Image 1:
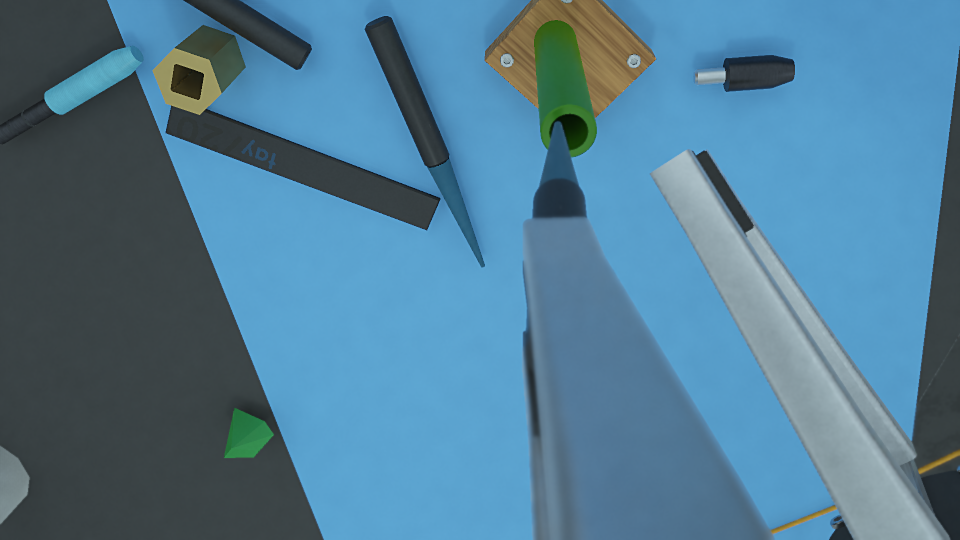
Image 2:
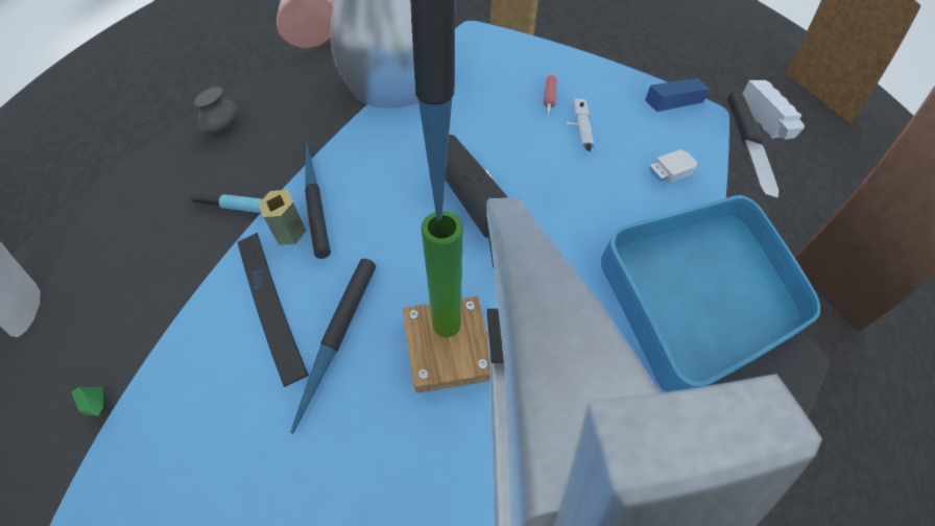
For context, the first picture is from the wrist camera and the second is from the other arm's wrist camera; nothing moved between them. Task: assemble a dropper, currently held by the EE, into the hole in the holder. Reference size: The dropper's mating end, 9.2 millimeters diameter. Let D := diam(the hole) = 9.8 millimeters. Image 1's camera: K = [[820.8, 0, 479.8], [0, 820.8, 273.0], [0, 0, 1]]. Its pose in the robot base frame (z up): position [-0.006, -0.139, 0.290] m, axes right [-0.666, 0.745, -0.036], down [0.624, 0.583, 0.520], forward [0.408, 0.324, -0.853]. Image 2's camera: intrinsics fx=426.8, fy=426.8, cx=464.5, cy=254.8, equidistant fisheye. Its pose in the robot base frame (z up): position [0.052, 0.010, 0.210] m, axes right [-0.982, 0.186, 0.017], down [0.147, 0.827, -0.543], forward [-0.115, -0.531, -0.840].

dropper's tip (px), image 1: (557, 124)
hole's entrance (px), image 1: (568, 132)
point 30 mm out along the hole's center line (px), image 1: (576, 183)
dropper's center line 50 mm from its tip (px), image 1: (559, 203)
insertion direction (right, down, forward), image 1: [0.04, -0.52, 0.85]
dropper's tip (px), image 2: (439, 218)
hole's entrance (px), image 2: (442, 226)
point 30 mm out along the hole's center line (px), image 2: (439, 163)
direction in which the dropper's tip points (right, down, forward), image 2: [-0.02, 0.60, 0.80]
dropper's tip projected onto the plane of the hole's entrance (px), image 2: (439, 218)
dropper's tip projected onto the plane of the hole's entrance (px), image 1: (557, 124)
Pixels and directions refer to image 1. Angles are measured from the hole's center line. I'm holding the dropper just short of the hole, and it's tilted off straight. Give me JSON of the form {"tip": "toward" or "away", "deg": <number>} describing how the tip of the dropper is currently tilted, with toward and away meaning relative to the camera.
{"tip": "away", "deg": 4}
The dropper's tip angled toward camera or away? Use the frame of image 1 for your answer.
away
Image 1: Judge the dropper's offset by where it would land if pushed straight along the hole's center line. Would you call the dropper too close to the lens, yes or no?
Yes
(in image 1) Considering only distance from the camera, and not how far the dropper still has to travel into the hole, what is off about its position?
It is too close to the camera
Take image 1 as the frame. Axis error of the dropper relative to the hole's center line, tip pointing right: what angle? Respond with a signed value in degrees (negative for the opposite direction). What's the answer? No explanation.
2
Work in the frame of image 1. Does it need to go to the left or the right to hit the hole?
right
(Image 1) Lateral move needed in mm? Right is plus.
2 mm
